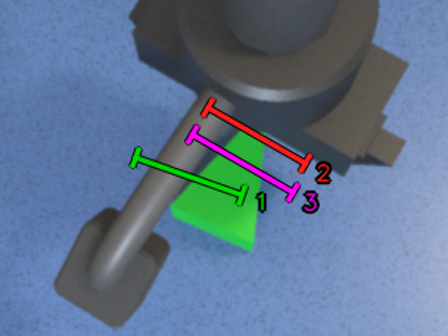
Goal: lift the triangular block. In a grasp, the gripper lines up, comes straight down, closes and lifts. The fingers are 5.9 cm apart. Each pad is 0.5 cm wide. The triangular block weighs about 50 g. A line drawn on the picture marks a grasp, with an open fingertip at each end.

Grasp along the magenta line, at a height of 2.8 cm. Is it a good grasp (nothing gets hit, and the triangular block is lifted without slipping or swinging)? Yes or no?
Yes
